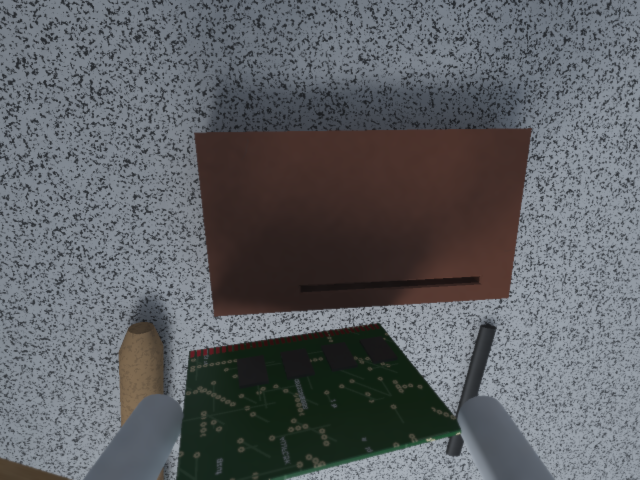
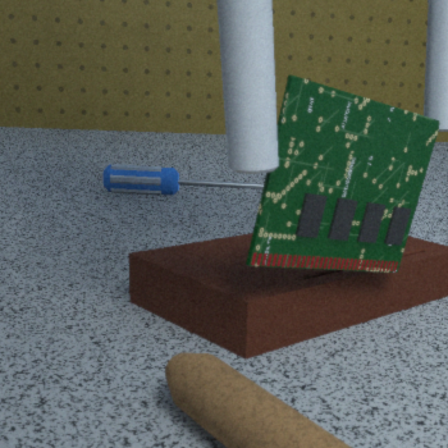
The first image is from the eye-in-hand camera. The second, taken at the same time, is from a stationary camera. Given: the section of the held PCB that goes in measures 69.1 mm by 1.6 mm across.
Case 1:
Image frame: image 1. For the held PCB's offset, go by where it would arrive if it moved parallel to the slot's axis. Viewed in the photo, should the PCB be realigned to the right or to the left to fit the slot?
Right
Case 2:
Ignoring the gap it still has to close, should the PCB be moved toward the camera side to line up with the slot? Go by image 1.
Yes
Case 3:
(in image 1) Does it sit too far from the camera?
Yes.
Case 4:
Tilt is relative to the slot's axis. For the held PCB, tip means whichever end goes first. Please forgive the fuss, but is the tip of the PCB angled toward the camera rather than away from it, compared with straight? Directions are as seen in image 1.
Yes
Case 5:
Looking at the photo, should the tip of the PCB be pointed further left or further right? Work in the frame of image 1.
It should be pointed further right.
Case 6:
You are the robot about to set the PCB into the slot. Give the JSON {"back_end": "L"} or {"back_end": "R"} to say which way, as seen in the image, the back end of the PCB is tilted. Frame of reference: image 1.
{"back_end": "R"}
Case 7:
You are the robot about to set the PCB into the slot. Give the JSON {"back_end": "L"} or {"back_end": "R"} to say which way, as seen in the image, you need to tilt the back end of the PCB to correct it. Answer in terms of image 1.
{"back_end": "L"}
